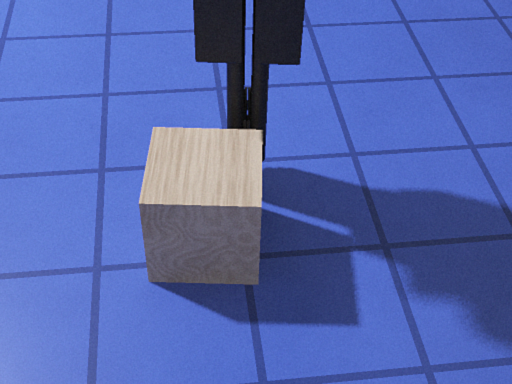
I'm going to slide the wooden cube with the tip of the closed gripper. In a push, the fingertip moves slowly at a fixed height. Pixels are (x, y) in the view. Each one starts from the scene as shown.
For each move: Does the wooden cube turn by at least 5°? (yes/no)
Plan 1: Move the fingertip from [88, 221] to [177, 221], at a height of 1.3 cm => no
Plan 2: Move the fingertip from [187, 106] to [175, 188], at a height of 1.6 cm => yes
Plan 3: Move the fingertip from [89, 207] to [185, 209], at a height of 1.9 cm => no
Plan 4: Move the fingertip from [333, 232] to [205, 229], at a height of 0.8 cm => no
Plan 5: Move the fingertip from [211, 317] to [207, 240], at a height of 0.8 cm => no
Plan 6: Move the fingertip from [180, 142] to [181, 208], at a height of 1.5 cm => yes
